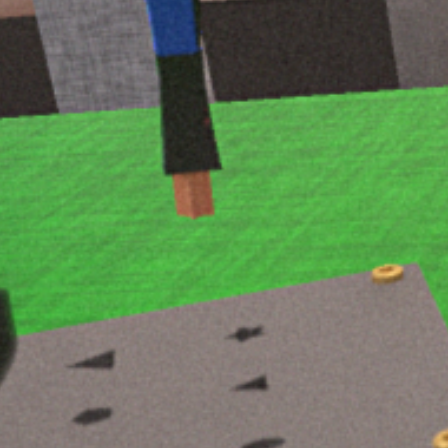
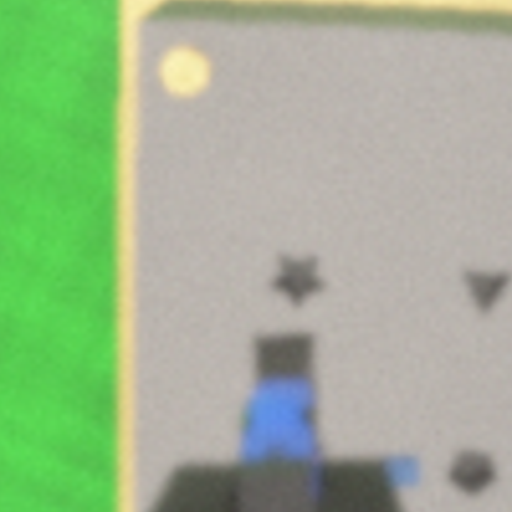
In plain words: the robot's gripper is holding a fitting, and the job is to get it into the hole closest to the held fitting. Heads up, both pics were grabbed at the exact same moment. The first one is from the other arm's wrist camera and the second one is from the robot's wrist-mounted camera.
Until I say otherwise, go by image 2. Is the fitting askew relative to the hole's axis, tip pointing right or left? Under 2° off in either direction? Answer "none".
none

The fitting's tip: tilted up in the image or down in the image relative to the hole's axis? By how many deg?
Down, 5°

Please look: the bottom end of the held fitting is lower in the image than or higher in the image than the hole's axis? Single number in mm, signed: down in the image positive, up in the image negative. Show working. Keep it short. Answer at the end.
Tip at [286, 360], hole at [297, 279]
Gap along the axis ≈ 19.4 mm
Pushed straight in, it lands at [290, 309]
Its miss has a component of 30.4 px down in the image
Scale that way ≈ 8.6 px/mm
Offset = 30.4 / 8.6 = 3.5 mm
So: +3.5

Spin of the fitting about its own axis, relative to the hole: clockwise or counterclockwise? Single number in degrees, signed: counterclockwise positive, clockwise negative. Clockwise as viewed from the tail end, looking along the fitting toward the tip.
+5

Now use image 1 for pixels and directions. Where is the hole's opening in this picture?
[247, 333]

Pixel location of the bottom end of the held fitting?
[197, 213]

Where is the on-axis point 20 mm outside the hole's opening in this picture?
[221, 206]

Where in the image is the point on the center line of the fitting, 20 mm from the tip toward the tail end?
[181, 78]

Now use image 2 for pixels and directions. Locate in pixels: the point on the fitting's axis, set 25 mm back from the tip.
[283, 419]

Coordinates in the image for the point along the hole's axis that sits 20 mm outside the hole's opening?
[293, 328]

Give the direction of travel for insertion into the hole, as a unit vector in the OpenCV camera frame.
[-0.02, -0.41, 0.91]

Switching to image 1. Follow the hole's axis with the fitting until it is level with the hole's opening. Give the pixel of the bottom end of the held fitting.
[223, 336]
